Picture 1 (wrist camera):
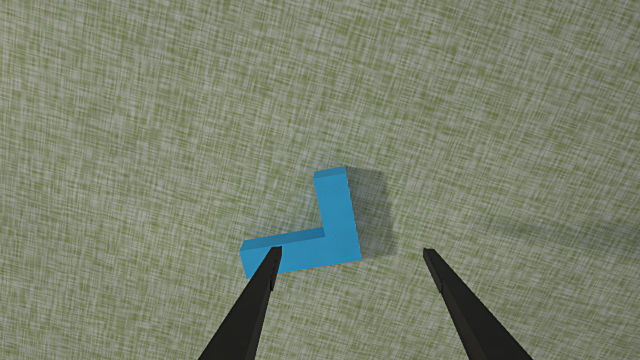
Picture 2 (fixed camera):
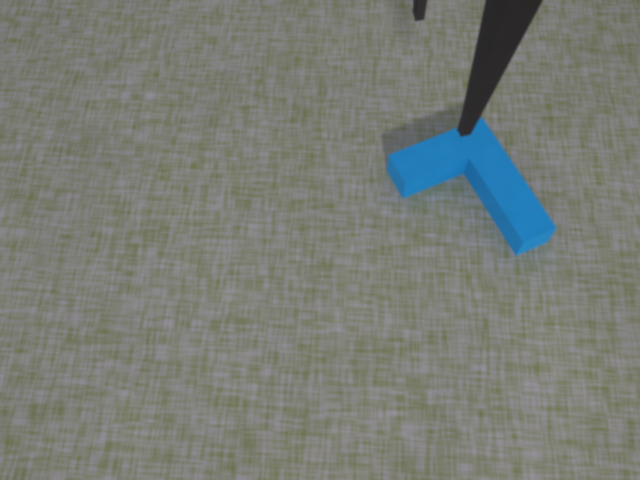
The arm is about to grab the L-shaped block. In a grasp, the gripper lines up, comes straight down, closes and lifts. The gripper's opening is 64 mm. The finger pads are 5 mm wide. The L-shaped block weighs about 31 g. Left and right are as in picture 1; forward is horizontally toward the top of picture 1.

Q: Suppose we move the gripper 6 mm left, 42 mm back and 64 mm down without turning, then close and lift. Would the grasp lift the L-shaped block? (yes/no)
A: no

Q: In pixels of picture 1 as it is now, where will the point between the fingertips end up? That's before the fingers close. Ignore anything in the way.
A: (335, 265)

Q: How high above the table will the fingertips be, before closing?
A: 12 mm
